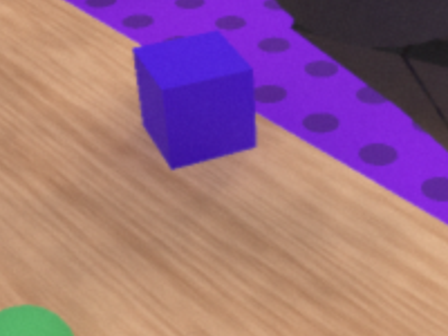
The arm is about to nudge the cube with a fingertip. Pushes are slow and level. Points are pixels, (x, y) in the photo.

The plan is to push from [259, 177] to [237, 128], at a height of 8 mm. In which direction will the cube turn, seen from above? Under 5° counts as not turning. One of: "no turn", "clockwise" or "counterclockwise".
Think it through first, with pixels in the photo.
In the photo, it goes mostly up.
The center of mass is at [195, 98]. Projected to the push's height, it's at [197, 120].
The push's line passes right of the center of mass.
Pushing up, right of the center of mass, turns it counterclockwise.
Answer: counterclockwise
